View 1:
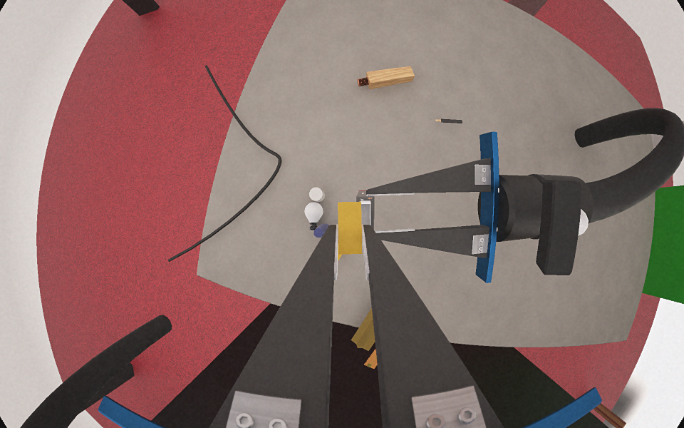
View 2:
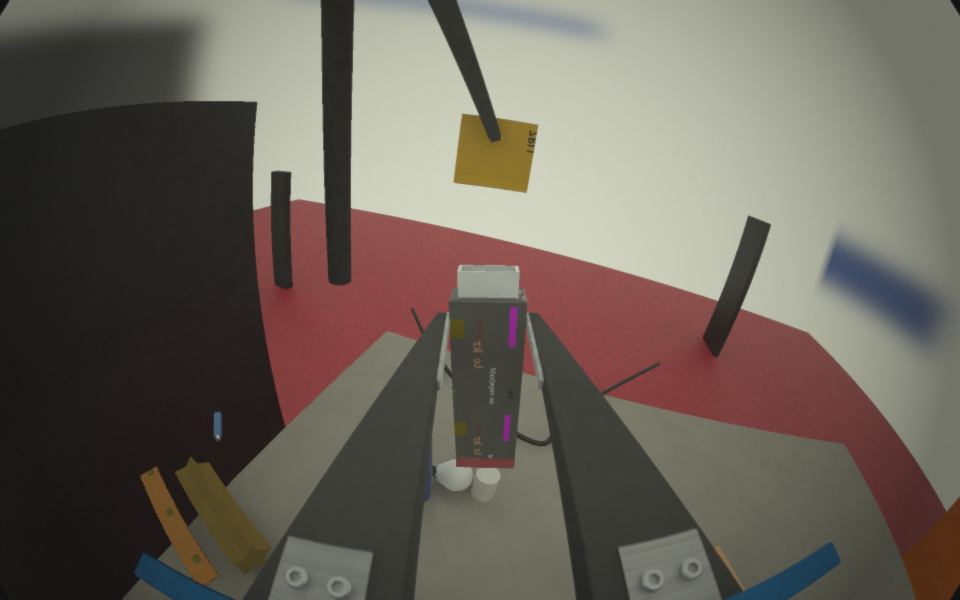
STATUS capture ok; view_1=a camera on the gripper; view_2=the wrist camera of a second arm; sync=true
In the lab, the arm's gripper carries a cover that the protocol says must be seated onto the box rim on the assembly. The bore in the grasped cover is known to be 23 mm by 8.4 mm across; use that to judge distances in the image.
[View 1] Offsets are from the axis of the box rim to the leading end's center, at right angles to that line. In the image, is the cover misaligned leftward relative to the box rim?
Yes
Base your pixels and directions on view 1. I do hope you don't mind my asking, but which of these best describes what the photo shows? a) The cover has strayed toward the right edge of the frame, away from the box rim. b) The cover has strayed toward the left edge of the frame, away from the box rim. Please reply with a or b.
b
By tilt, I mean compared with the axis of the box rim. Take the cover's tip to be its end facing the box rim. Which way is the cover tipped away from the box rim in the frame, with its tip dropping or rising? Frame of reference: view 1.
dropping
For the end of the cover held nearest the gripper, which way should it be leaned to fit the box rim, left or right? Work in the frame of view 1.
left
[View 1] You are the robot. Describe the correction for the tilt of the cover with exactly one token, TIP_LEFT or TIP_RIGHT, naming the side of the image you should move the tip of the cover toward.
TIP_RIGHT
